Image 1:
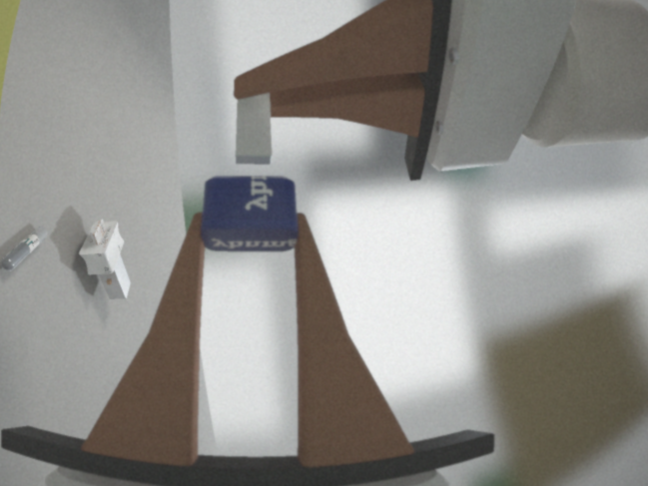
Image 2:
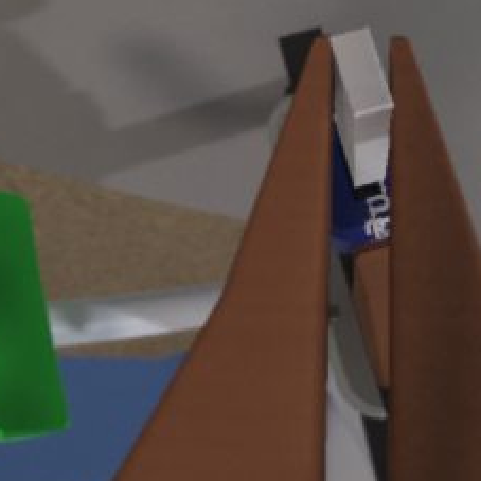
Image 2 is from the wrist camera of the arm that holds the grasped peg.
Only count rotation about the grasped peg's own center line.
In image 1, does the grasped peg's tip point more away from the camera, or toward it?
toward
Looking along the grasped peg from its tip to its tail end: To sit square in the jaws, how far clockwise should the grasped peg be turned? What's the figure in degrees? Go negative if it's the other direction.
-17
